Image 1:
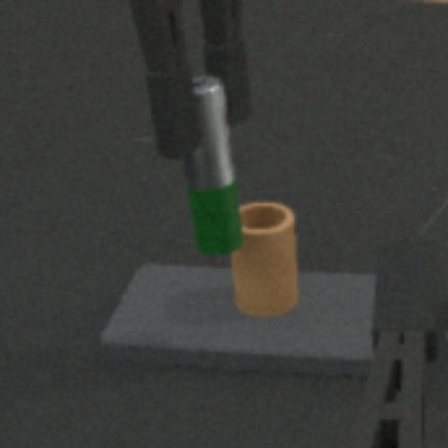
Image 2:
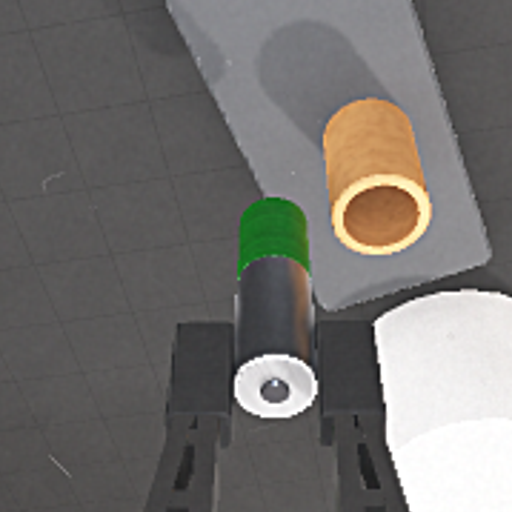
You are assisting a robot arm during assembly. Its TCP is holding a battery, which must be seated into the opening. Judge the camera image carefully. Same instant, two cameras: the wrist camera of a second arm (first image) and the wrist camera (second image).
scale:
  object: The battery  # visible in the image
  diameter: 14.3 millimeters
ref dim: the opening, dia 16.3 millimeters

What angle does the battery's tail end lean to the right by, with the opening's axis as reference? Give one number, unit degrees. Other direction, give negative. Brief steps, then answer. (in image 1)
Tip at (220,245)
50 mm back along its center line: (197,84)
If it were straight, that would be at (208,85)
The difference has a component of 11.2 px to the left
At about 3.63 px/mm, that's 11.2 / 3.63 = 3.1 mm
Its tail end leans asin(3.1 / 50) = 4° that way, so its tip points to the right
Final answer: -4
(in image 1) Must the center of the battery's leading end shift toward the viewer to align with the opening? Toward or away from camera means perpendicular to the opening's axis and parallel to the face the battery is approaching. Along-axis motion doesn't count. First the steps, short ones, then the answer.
Image 1: tip at (220,245), opening at (261,217)
Image 2: tip at (273,225), opening at (381,216)
Let g be the gap along the axis, d the offset away from image 1's camera, and s the offset to the right in image 1
s ≈ -13.1 mm
In image 1 it looks -7.4 mm out along the axis: 0.88 g + 0.47 d + 0.01 s = -7.4
In image 2 it looks -22.5 mm across the axis (right is positive): 0.91 d + 0.41 s = -22.5
Solving: g = 1.8 mm, d = -18.8 mm
Final answer: no
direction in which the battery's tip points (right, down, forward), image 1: [0.03, 0.88, 0.47]
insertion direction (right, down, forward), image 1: [-0.04, 0.87, 0.48]
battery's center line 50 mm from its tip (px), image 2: (275,388)
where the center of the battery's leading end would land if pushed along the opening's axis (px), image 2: (273,220)
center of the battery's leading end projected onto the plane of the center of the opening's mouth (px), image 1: (221,249)
